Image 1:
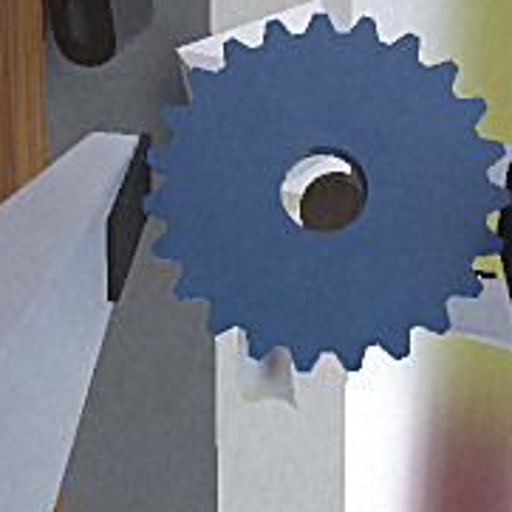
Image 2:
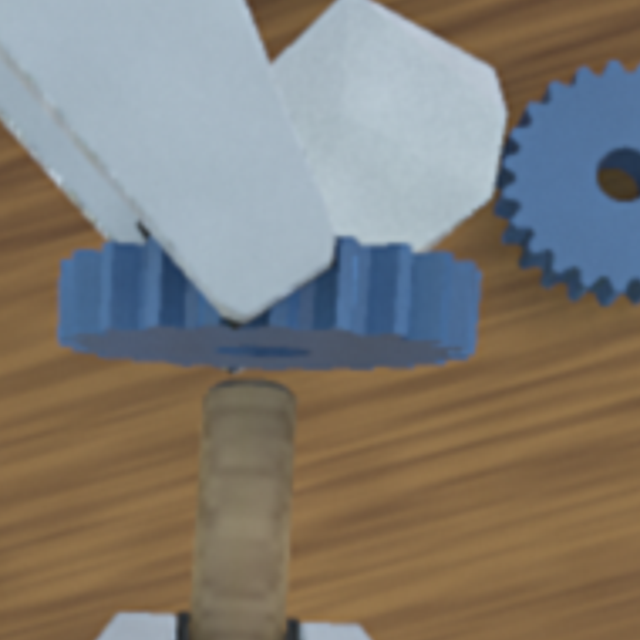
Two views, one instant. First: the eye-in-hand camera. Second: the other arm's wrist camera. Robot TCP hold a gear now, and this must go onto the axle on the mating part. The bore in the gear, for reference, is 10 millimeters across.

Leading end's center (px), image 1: (322, 195)
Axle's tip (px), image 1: (335, 207)
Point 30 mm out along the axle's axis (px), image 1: (287, 173)
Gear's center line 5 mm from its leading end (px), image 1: (323, 191)
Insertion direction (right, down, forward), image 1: [0.27, 0.15, 0.95]
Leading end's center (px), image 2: (261, 351)
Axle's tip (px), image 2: (250, 388)
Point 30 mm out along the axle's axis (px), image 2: (266, 101)
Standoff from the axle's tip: 4.1 mm
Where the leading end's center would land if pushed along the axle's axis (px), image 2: (259, 391)
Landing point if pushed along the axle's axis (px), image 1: (327, 199)

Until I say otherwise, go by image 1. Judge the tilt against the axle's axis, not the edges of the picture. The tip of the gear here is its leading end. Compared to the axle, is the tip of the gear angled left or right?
Left.

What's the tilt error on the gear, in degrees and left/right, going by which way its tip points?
11° left

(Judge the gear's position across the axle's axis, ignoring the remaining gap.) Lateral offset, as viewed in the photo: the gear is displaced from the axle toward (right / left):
Left

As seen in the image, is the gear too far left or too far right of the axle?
Too far left

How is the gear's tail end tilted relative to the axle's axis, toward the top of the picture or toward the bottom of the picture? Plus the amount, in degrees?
1° down

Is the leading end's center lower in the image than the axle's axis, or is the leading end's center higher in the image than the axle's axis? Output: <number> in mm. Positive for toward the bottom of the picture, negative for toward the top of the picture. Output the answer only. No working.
-1.0

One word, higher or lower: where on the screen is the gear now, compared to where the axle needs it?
higher
